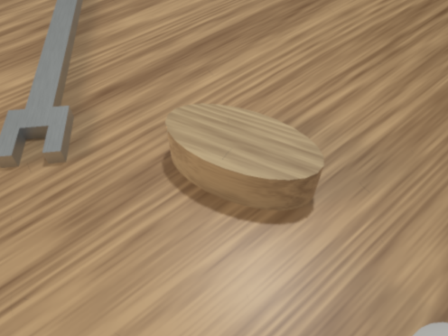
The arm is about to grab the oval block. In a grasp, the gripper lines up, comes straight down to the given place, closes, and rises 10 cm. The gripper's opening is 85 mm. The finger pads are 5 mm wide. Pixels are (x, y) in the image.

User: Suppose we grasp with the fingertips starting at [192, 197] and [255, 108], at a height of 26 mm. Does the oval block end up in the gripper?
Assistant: Yes
